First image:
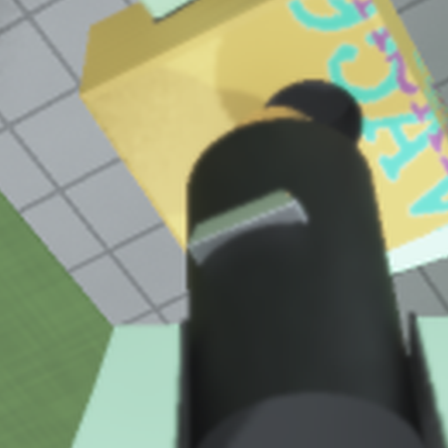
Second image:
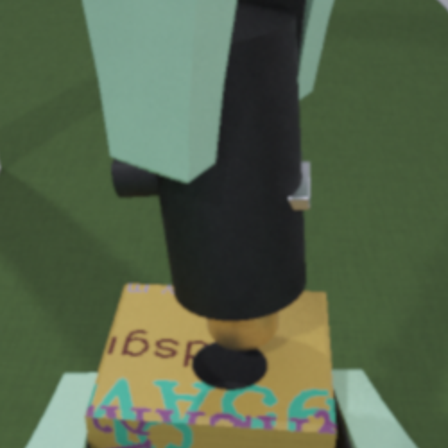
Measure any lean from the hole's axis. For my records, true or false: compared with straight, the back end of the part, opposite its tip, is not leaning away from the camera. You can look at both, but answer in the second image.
False
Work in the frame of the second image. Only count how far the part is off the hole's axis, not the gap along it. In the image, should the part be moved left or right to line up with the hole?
Left
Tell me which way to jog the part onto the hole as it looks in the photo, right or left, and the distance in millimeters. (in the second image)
Left, 2.4 millimeters
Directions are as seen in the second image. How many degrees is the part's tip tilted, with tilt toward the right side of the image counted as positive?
6°
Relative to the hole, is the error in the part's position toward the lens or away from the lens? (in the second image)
Away from the lens
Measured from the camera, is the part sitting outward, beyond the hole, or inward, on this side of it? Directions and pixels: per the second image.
Outward
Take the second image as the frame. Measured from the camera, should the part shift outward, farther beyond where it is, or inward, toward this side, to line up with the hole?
Inward
